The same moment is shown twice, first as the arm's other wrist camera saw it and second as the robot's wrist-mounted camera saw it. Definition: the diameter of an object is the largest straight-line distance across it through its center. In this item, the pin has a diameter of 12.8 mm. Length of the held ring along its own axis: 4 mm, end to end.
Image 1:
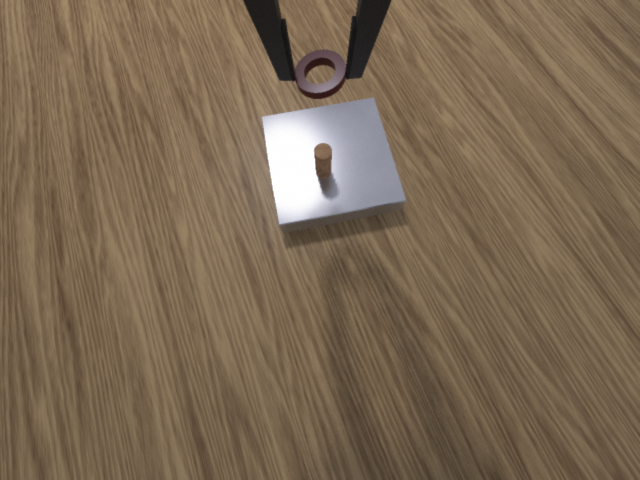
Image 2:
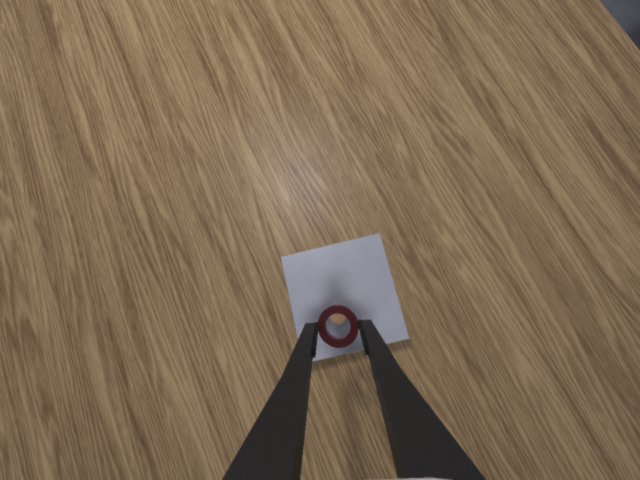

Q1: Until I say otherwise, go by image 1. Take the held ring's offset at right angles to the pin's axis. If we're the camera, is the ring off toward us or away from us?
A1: away from us
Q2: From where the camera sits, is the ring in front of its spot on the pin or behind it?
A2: behind
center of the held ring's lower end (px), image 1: (320, 77)
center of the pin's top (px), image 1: (322, 150)
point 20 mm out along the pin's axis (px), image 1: (322, 131)
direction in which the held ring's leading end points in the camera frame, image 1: [0.14, 0.23, 0.96]
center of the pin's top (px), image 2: (337, 316)
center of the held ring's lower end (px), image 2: (338, 324)
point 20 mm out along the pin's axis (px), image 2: (338, 319)
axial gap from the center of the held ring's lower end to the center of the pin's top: 56.4 mm
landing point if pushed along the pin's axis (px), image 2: (337, 313)
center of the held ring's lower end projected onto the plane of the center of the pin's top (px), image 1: (322, 148)
